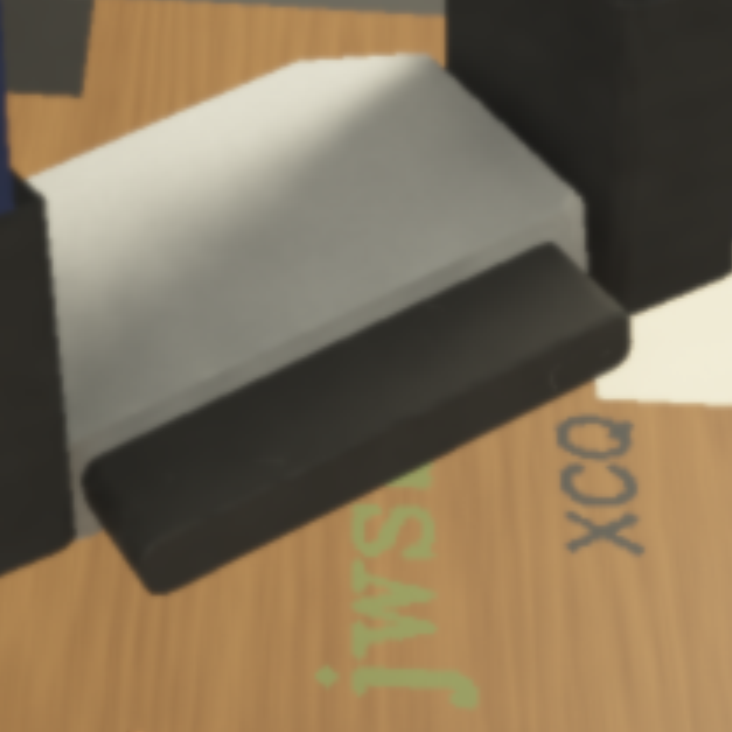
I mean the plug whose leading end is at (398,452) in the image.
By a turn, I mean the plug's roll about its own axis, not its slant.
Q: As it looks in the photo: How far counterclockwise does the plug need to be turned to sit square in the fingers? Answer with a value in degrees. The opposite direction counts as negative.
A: -10
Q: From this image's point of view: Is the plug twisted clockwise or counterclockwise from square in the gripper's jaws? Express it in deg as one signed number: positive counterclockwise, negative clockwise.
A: 10
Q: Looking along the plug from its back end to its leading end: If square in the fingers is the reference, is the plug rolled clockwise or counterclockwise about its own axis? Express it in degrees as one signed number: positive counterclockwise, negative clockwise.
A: -10
